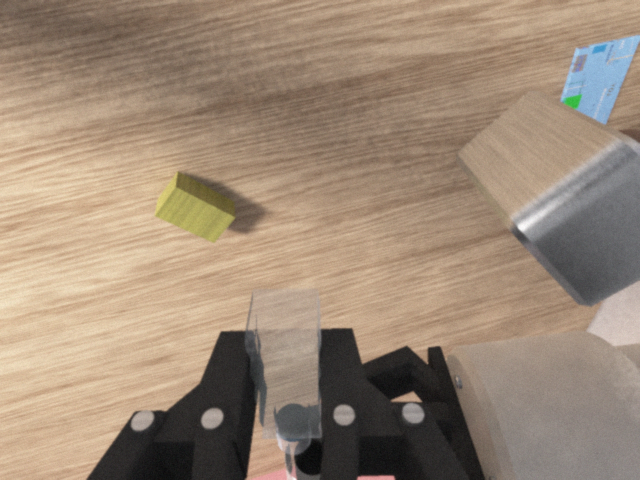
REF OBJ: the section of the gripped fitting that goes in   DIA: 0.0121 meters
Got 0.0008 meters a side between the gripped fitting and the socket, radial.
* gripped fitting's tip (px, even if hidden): (294,437)
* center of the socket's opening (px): (313,454)
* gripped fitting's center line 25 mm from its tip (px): (291,398)
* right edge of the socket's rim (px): (332,451)
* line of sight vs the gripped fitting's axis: 26.3 deg
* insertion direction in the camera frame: [0.01, 0.81, 0.59]
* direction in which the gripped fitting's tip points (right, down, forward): [0.00, 0.81, 0.58]
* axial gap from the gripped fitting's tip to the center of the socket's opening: 5 mm
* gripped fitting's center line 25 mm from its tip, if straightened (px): (290,398)
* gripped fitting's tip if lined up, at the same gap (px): (312,448)
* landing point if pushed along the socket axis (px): (295,444)

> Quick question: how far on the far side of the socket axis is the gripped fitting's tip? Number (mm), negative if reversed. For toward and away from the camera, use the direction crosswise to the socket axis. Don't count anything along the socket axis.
4

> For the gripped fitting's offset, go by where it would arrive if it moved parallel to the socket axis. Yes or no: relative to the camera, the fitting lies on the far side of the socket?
Yes

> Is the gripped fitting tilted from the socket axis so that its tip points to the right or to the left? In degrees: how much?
0.7 deg left

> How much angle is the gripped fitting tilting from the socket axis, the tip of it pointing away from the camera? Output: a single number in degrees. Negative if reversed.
-0.3
